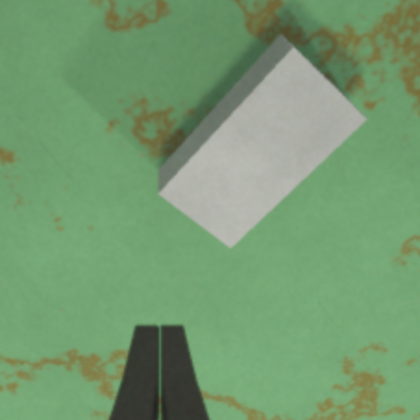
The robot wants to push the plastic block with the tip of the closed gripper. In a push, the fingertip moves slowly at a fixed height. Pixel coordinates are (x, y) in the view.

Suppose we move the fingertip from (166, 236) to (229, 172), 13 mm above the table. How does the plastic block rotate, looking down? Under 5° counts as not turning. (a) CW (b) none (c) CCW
b
